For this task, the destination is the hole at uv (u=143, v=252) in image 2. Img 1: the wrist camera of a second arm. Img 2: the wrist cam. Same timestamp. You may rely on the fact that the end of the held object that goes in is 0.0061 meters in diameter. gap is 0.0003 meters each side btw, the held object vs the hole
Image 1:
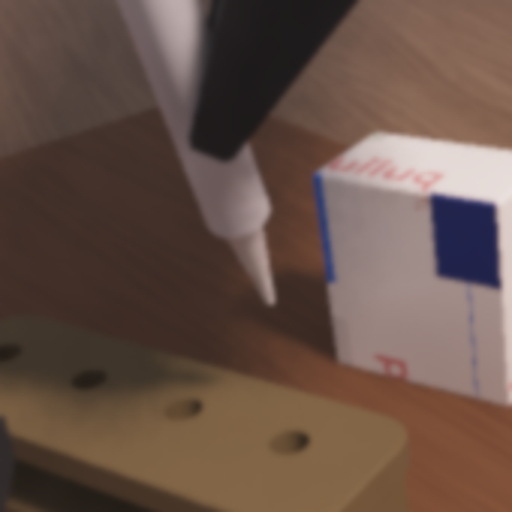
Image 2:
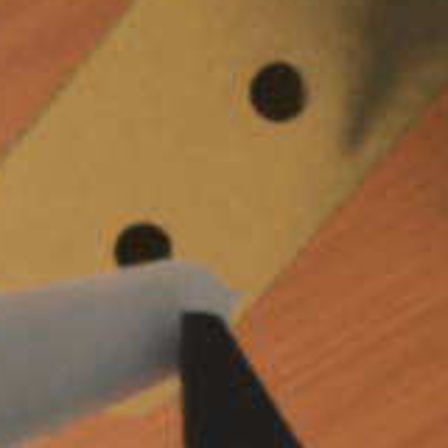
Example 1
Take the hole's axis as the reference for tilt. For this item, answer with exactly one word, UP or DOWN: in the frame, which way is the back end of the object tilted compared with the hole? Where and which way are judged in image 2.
UP
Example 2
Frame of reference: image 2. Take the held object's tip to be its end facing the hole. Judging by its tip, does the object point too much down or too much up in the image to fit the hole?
down
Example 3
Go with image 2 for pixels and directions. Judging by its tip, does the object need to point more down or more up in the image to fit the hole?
up
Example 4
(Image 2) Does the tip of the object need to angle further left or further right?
Further left
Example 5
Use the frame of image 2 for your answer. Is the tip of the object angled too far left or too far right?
Too far right
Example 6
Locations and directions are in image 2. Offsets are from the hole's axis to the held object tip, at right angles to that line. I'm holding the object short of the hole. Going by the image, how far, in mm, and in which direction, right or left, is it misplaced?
8.3 mm, right
